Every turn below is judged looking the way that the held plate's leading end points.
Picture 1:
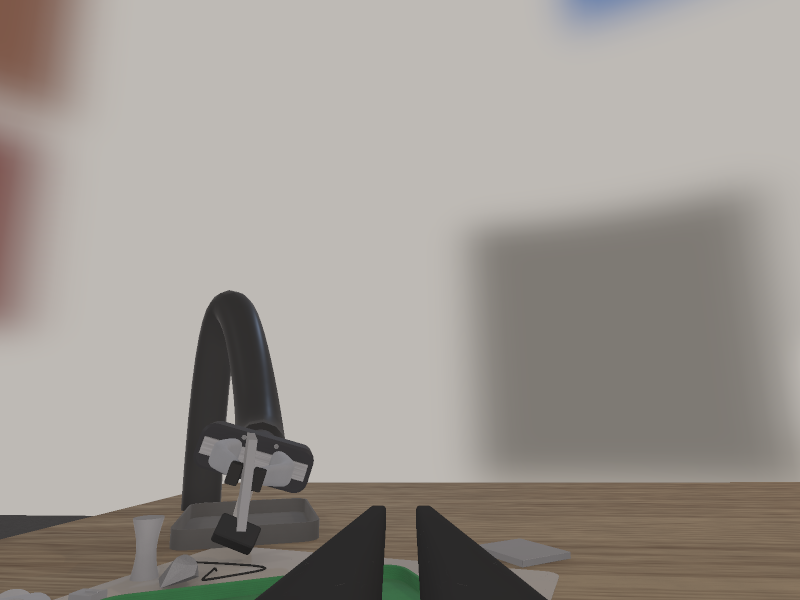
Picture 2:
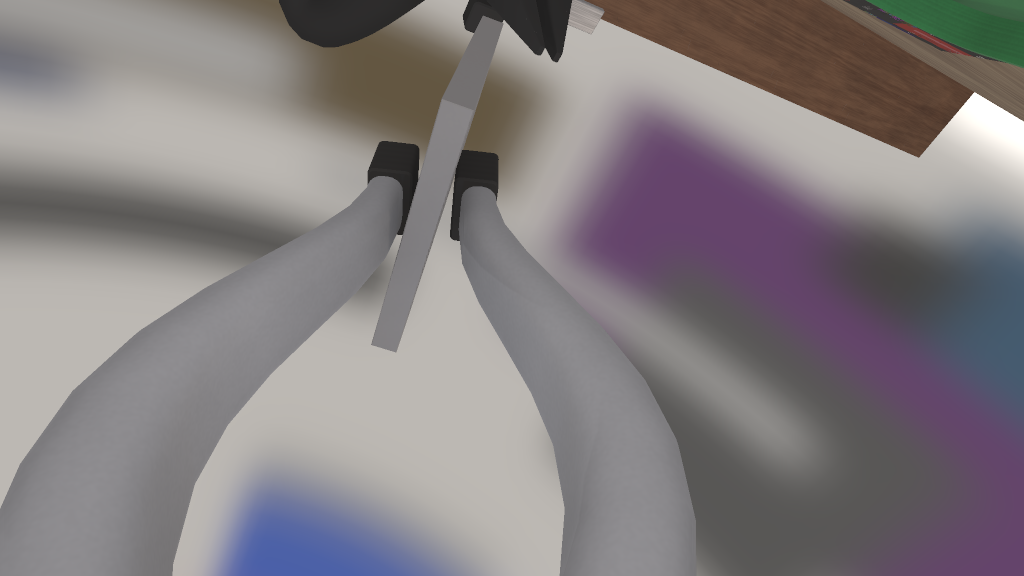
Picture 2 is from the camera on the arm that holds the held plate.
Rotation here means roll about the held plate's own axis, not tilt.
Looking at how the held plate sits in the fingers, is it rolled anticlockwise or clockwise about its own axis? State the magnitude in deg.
clockwise, 12 deg
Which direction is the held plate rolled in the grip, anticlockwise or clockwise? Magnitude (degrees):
clockwise, 12 deg
